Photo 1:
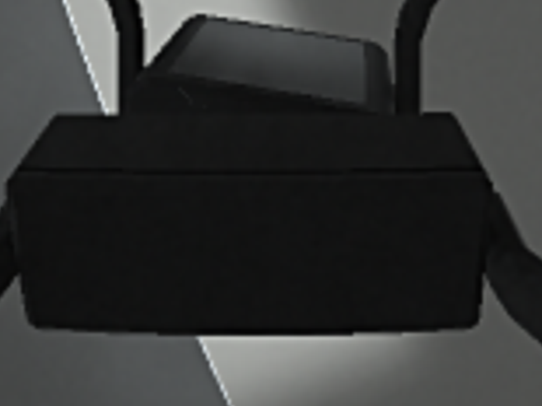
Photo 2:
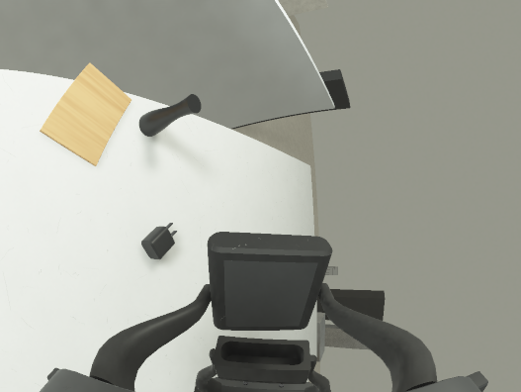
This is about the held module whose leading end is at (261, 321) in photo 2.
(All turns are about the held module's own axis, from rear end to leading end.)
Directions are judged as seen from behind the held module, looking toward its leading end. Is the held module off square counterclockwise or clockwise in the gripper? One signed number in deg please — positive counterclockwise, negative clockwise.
+6
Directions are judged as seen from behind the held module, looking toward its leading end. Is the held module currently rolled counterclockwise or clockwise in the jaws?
Counterclockwise
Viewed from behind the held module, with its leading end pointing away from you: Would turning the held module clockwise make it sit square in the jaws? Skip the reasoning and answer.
Yes
